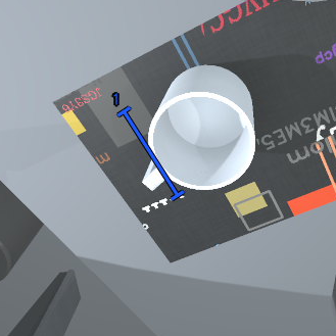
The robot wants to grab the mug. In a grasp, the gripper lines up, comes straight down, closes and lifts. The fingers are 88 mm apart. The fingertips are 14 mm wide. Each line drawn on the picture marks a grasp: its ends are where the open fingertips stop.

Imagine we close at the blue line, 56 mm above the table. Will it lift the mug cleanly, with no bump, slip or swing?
Yes
